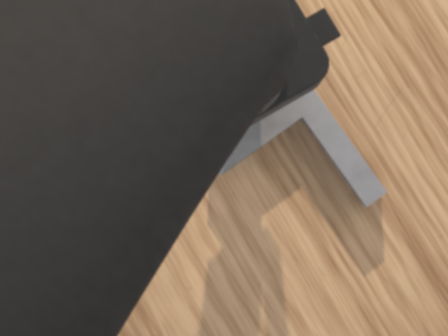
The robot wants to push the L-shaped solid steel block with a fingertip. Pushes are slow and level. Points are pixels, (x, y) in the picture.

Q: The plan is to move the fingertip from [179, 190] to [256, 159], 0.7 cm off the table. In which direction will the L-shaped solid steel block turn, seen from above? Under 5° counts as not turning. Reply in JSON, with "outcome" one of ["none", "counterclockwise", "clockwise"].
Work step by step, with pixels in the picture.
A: In the picture, it goes mostly right.
The center of mass is at [300, 140].
The push's line passes through the center of mass.
Pushing right, through the center of mass, slides it with almost no turn.
Answer: {"outcome": "none"}
